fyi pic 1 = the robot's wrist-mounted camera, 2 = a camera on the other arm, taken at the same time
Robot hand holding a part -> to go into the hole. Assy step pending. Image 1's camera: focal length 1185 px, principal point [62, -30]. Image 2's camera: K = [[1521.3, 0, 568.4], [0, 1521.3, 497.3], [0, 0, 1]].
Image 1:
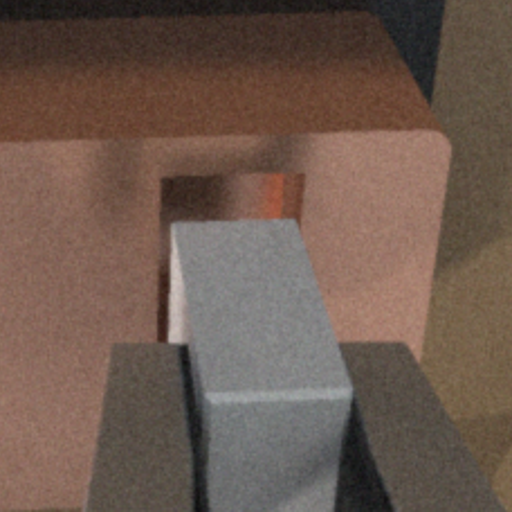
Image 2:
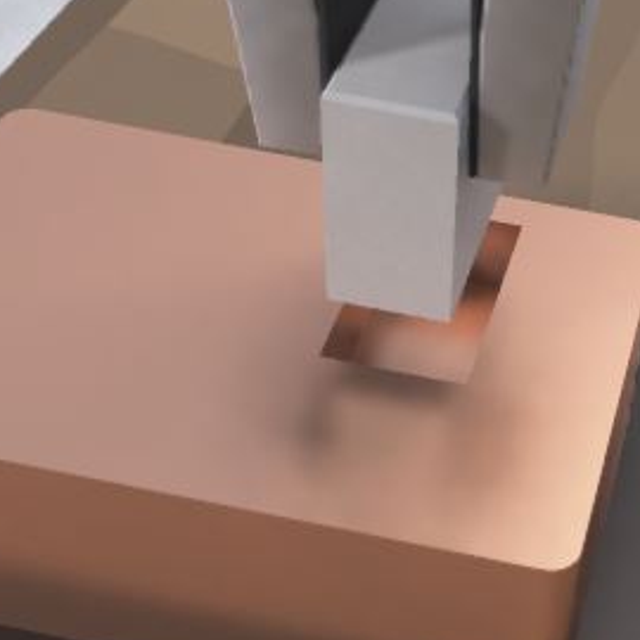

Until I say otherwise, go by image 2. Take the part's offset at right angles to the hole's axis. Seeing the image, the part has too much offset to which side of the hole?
The left
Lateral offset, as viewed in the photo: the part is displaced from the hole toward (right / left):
Left
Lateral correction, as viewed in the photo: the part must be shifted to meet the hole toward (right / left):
Right
